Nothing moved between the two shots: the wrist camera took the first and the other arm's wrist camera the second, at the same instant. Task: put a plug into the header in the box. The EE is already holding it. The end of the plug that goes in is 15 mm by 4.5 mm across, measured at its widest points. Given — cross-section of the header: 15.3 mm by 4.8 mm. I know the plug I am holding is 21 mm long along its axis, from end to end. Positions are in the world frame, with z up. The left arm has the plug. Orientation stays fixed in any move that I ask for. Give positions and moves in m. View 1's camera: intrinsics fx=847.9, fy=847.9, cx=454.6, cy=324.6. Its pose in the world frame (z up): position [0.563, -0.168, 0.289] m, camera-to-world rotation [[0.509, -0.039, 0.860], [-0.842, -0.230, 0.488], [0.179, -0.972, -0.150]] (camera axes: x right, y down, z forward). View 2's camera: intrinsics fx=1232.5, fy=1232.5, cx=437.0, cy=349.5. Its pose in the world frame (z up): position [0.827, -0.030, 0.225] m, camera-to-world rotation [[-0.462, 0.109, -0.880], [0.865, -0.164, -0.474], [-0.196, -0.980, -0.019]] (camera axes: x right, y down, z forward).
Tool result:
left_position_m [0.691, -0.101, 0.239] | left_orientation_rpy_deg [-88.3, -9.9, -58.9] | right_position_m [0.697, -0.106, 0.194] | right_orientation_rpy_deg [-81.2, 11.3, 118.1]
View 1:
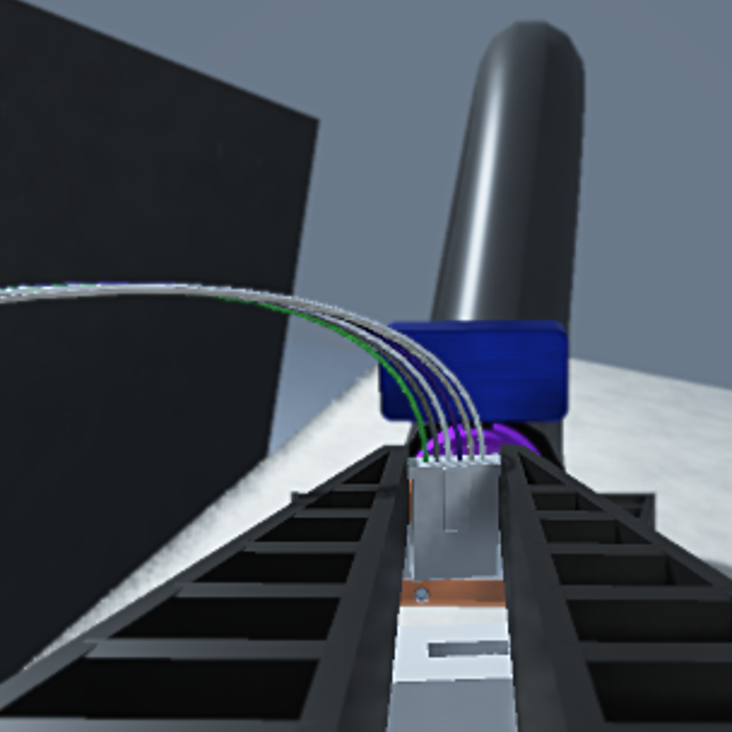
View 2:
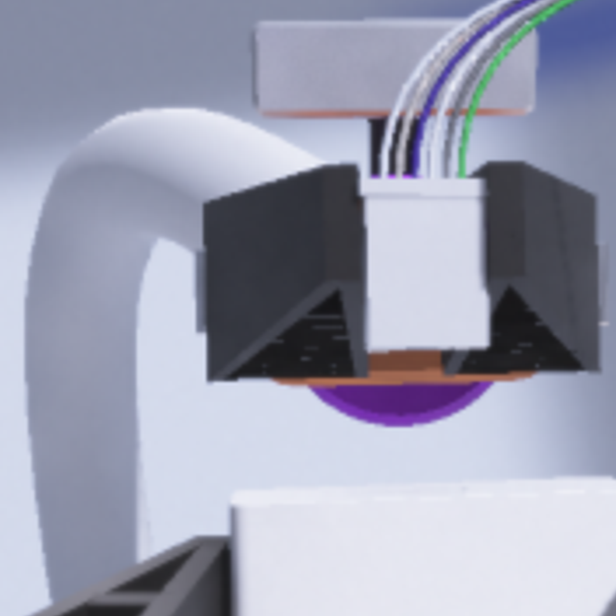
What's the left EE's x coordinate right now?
0.691
